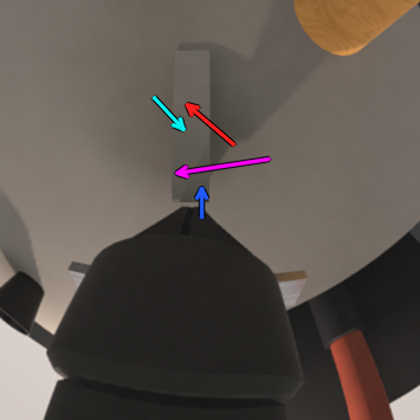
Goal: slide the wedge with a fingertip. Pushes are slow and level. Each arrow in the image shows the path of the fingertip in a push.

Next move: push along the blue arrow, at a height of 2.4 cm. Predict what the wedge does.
It slides along with almost no turn.
